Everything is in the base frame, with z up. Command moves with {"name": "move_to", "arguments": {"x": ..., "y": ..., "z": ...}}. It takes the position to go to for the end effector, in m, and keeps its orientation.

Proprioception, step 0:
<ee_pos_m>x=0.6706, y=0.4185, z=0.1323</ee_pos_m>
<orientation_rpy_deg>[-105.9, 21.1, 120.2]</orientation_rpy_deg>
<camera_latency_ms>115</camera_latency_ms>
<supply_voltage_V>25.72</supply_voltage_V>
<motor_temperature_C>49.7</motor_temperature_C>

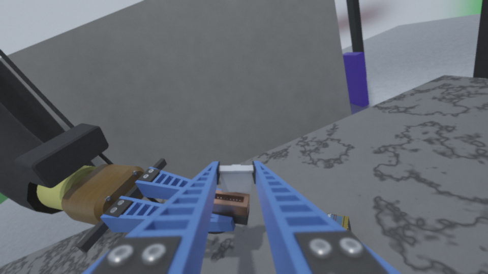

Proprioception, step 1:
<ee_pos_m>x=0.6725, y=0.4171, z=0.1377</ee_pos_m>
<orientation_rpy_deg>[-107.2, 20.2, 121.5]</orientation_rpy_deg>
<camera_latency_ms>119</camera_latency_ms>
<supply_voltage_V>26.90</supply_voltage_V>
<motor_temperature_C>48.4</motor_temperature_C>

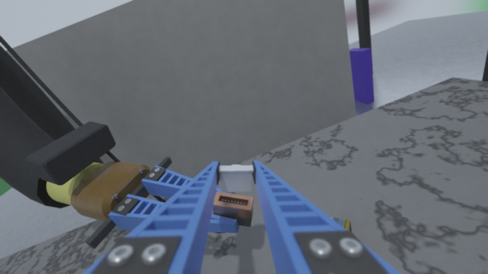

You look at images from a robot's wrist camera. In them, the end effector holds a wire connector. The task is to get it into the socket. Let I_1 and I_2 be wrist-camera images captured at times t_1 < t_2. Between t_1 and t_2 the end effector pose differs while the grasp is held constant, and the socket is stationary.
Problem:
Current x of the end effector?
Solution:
0.6725

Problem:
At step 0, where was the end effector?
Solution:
x=0.6706, y=0.4185, z=0.1323
